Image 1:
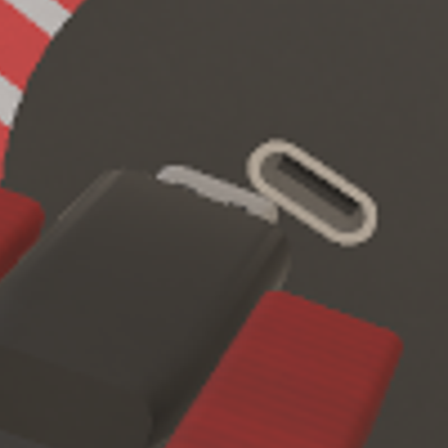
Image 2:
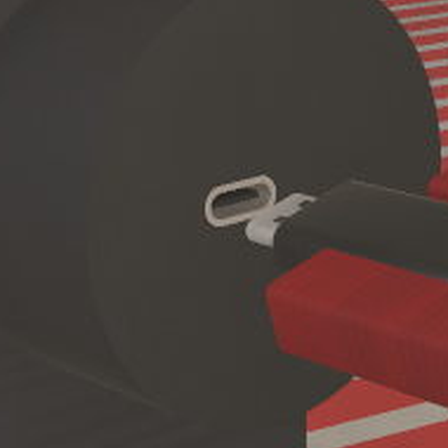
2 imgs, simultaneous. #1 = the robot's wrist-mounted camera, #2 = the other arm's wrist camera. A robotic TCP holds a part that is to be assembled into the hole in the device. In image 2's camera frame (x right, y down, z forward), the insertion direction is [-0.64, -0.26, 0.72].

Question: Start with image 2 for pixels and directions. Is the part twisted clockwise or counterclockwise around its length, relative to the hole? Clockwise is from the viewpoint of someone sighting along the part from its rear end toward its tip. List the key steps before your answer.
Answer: Across its tip, its midline runs from (270, 206) to (276, 226)
Matched to the hole, that would run from (273, 205) to (274, 227)
So it's rolled about 15° counterclockwise
Answer: counterclockwise

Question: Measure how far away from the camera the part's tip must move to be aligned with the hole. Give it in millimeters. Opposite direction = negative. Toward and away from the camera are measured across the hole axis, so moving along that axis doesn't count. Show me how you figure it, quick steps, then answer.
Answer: Image 2: tip at (273, 216), hole at (240, 201)
Image 1: tip at (219, 196), hole at (313, 192)
Let g be the gap along the axis, d the offset away from image 2's camera, and s the offset downward in image 2
s ≈ 0.7 mm
In image 2 it looks 3.8 mm out along the axis: 0.67 g + 0.75 d = 3.8
In image 1 it looks -5.1 mm across the axis (right is positive): 0.9 d - 0.43 s = -5.1
Solving: g = 11.6 mm, d = -5.3 mm
Answer: 5.3

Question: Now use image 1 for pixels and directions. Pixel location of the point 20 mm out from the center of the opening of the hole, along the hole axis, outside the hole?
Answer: (239, 303)

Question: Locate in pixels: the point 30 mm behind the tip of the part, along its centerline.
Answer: (65, 394)

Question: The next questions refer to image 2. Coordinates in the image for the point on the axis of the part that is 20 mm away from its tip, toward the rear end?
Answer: (407, 252)

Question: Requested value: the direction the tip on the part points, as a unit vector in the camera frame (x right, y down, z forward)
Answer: [-0.64, -0.26, 0.72]

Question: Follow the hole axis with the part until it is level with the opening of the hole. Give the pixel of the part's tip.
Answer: (204, 197)

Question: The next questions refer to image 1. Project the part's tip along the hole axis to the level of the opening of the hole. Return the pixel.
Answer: (264, 138)
